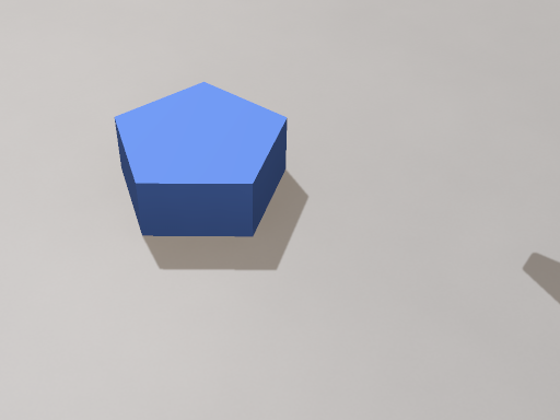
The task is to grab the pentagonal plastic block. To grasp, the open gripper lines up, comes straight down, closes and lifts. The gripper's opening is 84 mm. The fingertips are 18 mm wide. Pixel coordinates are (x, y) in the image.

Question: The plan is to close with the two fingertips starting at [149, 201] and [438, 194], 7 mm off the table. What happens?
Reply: A finger hits the pentagonal plastic block on the way in.
